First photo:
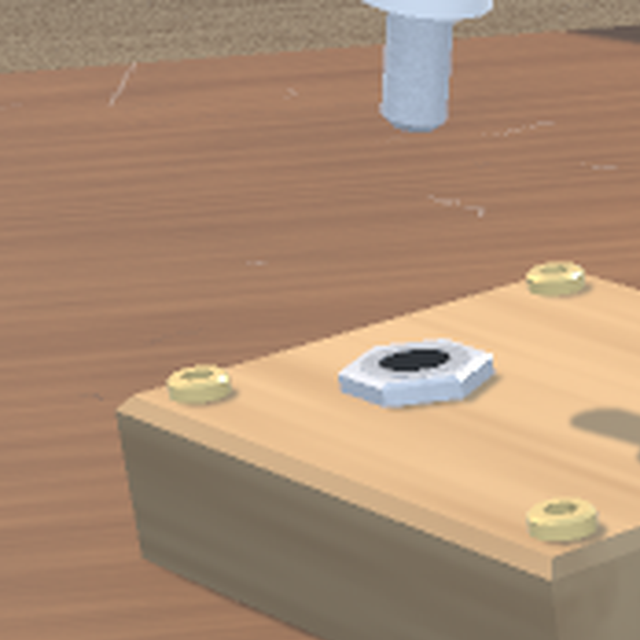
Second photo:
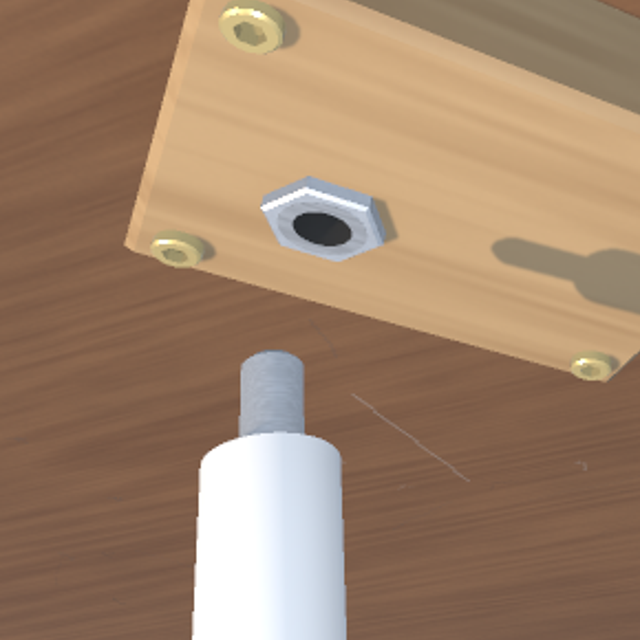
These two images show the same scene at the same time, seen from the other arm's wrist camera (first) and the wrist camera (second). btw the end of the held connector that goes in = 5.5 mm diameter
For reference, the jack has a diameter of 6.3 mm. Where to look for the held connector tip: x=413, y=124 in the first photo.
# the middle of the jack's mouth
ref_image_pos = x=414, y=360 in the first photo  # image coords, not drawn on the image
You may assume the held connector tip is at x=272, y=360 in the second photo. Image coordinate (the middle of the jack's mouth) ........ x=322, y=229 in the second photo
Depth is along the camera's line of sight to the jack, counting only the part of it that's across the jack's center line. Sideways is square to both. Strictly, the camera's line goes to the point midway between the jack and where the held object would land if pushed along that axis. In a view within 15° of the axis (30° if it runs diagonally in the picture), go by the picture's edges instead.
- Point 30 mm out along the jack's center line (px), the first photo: x=367, y=7
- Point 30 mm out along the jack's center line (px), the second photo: x=256, y=485
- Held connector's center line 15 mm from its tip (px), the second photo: x=271, y=505
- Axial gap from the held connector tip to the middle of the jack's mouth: 19 mm
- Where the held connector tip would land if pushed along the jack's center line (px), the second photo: x=314, y=202
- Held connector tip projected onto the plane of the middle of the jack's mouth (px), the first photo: x=441, y=344
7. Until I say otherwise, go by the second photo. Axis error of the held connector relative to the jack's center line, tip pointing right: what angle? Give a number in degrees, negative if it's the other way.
-11.7
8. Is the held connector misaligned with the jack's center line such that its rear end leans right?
Yes
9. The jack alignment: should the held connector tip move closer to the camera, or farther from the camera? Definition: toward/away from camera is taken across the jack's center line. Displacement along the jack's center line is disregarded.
Farther
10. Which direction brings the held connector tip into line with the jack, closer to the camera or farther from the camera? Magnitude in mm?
4 mm farther
